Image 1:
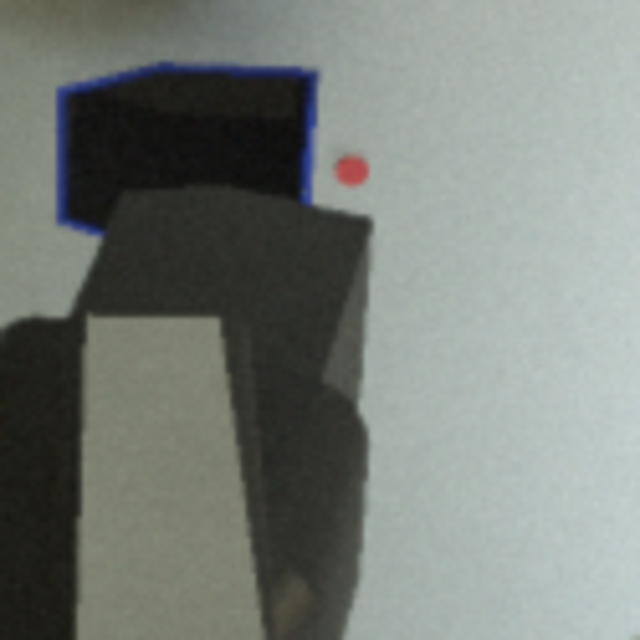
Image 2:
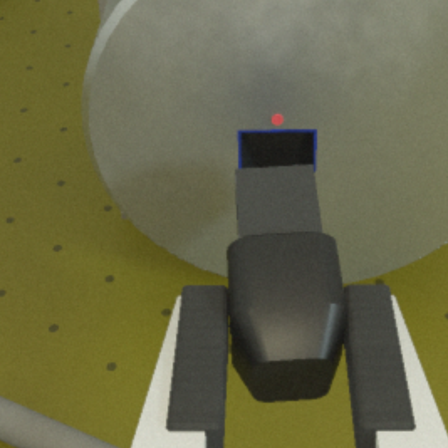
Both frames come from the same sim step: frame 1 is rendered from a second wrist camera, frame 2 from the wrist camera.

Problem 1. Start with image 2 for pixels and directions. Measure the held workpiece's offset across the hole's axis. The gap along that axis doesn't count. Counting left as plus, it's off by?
0.9 mm

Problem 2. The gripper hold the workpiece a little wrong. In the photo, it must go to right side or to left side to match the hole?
Right side

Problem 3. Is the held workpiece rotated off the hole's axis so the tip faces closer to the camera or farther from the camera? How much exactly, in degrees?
Closer, 15°

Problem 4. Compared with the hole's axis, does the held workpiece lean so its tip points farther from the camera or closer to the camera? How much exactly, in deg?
Closer, 15°

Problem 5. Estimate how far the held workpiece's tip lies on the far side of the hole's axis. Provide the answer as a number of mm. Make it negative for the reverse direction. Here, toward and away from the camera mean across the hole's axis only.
-3.5

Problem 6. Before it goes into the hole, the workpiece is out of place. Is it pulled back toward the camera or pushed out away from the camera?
Pulled back

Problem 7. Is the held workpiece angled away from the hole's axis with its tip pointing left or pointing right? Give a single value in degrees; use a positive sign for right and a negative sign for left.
-3

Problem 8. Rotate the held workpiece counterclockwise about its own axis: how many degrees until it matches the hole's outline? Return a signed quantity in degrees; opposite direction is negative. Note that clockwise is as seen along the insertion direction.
0
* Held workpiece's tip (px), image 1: (244, 276)
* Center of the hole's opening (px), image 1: (184, 161)
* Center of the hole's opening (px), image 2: (277, 164)
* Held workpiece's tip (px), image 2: (273, 191)
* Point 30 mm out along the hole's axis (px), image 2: (283, 290)
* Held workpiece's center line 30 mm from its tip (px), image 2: (290, 368)
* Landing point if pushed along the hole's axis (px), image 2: (271, 148)
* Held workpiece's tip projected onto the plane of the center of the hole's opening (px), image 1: (243, 150)
